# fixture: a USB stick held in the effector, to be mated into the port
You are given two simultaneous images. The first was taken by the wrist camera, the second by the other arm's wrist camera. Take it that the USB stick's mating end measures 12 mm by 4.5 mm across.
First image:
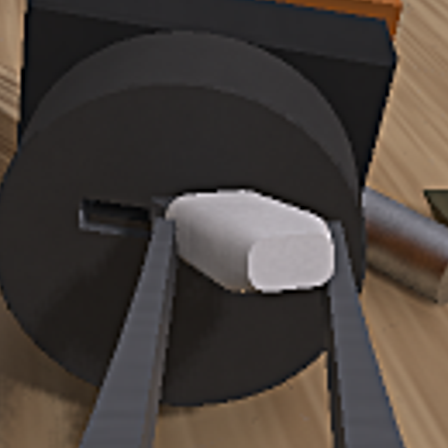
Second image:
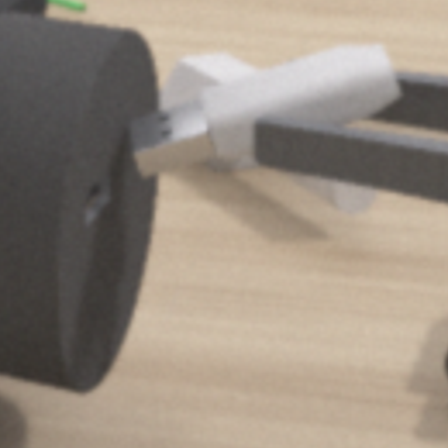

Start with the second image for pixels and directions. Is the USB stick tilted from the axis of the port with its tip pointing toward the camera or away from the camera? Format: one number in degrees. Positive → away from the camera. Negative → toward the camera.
-8

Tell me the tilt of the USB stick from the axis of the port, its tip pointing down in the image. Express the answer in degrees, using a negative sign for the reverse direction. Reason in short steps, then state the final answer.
Tip at (134, 149)
30 mm back along its center line: (325, 90)
If it were straight, that would be at (334, 182)
The difference has a component of 90.3 px up in the image
At about 6.73 px/mm, that's 90.3 / 6.73 = 13.4 mm
Its tail end leans asin(13.4 / 30) = 27° that way, so its tip points down in the image
Answer: 27

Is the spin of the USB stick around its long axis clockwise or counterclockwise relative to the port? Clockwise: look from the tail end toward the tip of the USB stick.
Counterclockwise

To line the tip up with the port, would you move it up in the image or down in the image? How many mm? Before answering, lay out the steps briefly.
Tip at (134, 149), port at (98, 196)
Gap along the axis ≈ 2.7 mm
Pushed straight in, it lands at (117, 146)
Its miss has a component of 52.0 px up in the image
Scale that way ≈ 6.58 px/mm
Offset = 52.0 / 6.58 = 7.9 mm
Answer: Down, 7.9 mm

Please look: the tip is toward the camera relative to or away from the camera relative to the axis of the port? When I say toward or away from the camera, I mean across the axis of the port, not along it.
Away

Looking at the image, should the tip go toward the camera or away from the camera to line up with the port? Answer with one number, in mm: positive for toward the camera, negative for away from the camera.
7.3
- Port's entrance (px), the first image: (122, 219)
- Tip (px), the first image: (190, 210)
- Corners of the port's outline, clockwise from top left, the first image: (81, 197), (167, 211), (162, 241), (78, 228)
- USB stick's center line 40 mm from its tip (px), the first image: (291, 262)
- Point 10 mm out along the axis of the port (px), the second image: (164, 207)
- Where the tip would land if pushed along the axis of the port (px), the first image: (191, 202)
